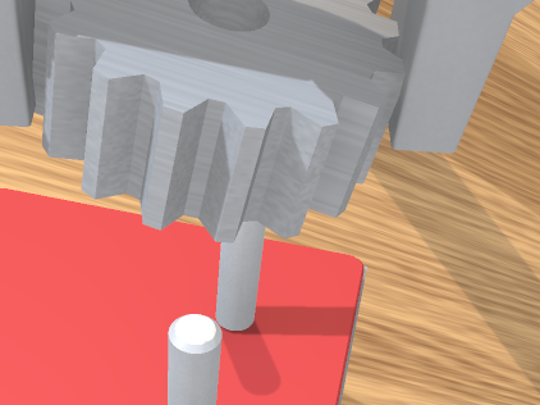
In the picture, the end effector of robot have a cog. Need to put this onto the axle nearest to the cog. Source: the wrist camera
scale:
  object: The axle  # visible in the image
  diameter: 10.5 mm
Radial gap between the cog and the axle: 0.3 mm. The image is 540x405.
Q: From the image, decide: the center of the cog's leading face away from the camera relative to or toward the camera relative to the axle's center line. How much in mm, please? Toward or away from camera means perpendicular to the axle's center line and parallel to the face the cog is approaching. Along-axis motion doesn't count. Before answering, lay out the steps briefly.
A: Leading end at [204, 123], axle at [195, 329]
Gap along the axis ≈ 49.6 mm
Pushed straight on, it lands at [193, 349]
Its miss has a component of 20.1 px toward the camera
Scale that way ≈ 3.86 px/mm
Offset = 20.1 / 3.86 = 5.2 mm
=> 5.2 mm toward
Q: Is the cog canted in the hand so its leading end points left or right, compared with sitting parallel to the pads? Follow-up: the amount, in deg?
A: 8° left
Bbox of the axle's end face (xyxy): [175, 314, 215, 344]
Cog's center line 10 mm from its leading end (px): [217, 61]
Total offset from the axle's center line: 5.2 mm
